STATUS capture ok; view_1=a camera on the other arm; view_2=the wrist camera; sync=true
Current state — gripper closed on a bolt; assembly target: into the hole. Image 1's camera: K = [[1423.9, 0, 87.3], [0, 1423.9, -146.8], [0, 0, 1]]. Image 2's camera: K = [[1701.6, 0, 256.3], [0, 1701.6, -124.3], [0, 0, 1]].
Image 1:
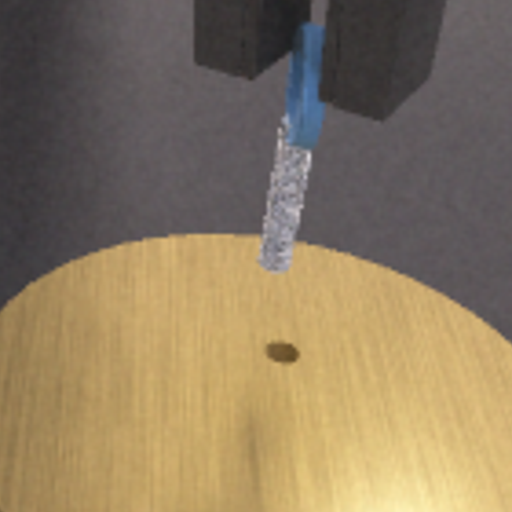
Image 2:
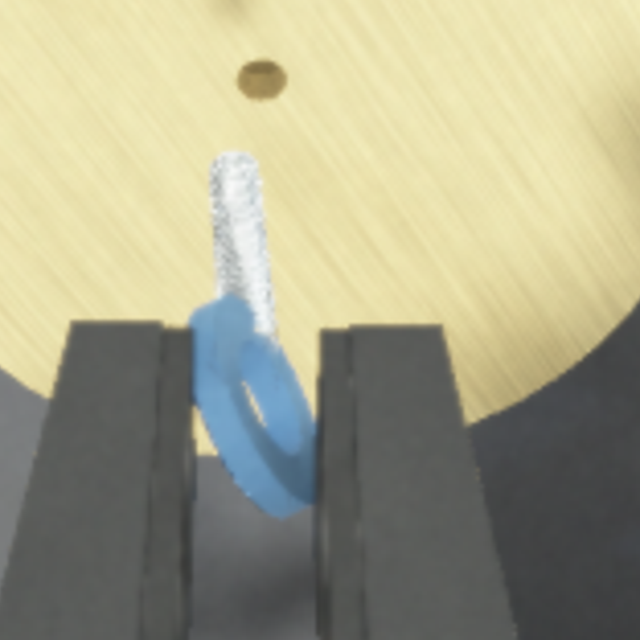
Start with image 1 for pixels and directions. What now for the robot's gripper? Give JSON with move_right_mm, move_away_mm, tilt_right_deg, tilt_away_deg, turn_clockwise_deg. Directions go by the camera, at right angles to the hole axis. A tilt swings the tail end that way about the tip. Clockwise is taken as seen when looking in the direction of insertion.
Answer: {"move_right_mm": 2.3, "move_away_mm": -0.7, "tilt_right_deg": -3, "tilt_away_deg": 1, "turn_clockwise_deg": 0}
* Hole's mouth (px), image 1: (282, 352)
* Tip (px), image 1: (273, 264)
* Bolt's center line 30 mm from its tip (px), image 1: (314, 39)
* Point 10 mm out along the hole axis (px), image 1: (291, 281)
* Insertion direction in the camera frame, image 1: [-0.07, 0.95, 0.30]
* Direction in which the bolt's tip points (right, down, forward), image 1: [-0.11, 0.94, 0.33]
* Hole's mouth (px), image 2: (261, 80)
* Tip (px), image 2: (233, 169)
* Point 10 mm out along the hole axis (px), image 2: (264, 155)
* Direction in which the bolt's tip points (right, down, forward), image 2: [-0.07, -0.48, 0.88]
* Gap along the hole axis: 11.4 mm
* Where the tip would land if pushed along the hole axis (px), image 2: (232, 83)
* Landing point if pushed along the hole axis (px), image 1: (263, 345)
